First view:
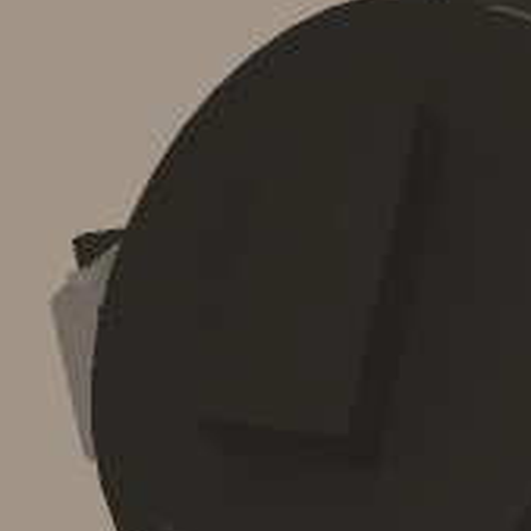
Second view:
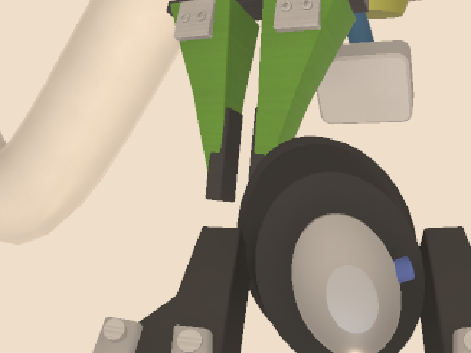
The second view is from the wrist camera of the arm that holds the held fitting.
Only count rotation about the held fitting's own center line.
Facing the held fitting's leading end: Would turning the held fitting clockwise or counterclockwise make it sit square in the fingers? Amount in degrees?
counterclockwise, 16.2°
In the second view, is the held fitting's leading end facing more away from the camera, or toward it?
away
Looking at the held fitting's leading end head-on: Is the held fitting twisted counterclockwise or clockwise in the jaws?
clockwise
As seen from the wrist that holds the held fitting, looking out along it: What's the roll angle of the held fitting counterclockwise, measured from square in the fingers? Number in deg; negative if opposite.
16.2
